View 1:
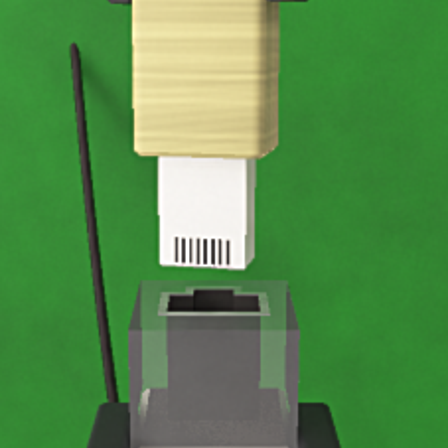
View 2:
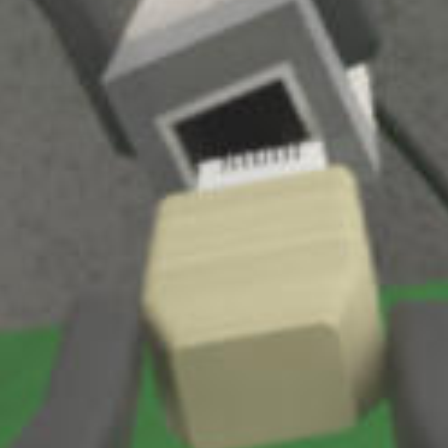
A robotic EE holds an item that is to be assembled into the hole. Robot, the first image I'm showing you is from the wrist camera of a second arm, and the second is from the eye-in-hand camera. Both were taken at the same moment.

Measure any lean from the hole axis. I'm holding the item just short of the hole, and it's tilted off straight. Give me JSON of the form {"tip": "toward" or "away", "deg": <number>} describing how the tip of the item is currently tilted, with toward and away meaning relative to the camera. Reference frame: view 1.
{"tip": "toward", "deg": 2.9}
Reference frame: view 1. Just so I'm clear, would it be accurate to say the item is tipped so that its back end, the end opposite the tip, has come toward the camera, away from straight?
No
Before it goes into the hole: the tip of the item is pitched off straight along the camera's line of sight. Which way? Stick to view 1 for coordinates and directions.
Toward the lens
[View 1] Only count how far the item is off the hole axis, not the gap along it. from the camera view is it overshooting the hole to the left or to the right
to the left
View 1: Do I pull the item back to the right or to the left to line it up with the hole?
right
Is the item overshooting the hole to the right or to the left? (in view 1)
left
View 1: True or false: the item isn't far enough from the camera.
False
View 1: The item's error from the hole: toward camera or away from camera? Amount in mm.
Away from camera, 5 mm.
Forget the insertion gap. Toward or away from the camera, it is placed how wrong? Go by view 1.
Too far away from the camera
